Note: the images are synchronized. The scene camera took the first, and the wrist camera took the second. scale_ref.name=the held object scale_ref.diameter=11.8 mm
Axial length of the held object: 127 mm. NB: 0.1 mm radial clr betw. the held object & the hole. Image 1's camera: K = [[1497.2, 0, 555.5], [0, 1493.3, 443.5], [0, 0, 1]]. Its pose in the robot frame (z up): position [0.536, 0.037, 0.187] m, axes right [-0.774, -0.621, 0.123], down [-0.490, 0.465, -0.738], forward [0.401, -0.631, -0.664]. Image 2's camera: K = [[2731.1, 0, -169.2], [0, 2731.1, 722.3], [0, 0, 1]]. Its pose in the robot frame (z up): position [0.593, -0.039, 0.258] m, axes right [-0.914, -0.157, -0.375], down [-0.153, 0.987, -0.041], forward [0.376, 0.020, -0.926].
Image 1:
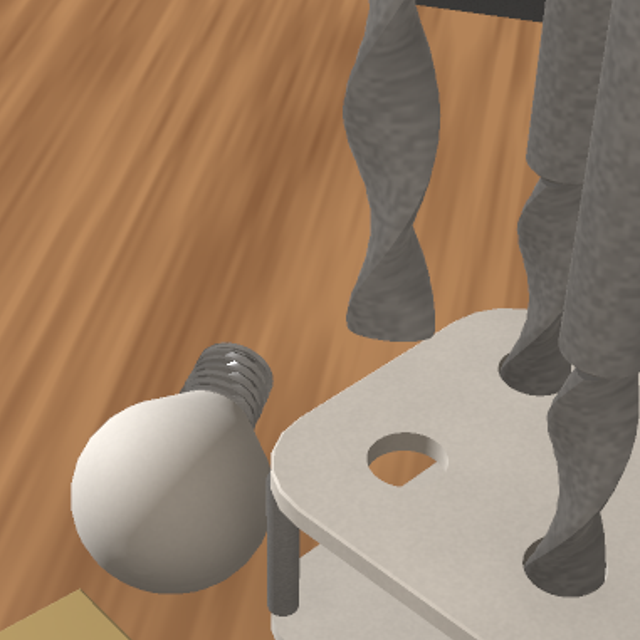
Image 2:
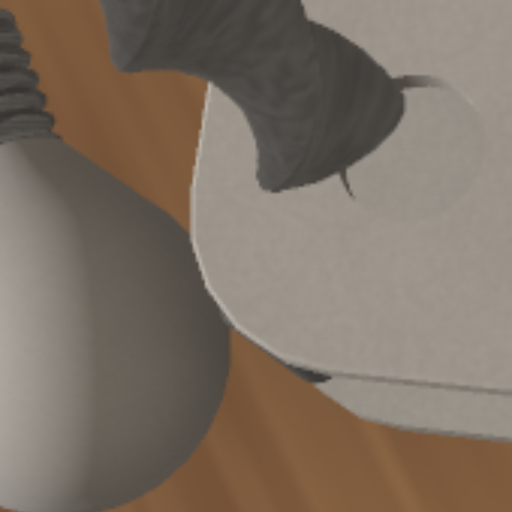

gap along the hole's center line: 27.5 mm
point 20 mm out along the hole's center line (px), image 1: (415, 354)
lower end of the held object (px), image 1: (390, 330)

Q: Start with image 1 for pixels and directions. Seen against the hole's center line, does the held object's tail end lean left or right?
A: left
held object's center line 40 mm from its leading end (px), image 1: (391, 46)
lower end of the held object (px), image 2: (331, 138)
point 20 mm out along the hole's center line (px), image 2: (362, 85)
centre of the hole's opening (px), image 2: (410, 148)
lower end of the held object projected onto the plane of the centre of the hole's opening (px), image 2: (400, 218)
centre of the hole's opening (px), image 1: (407, 459)
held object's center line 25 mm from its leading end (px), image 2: (220, 33)
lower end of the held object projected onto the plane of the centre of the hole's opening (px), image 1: (381, 478)

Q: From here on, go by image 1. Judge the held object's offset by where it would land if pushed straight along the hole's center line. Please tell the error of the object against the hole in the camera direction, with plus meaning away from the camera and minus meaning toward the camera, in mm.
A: -4.5 mm

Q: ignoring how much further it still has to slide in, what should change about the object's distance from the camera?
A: make it farther

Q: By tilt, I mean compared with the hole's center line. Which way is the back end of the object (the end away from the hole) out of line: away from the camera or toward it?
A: Away from the camera

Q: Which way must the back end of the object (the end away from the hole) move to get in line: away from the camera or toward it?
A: Toward it

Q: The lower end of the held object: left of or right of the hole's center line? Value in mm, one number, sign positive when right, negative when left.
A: -3.6

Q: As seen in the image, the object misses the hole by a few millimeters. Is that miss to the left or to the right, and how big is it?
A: To the left, 3.6 mm
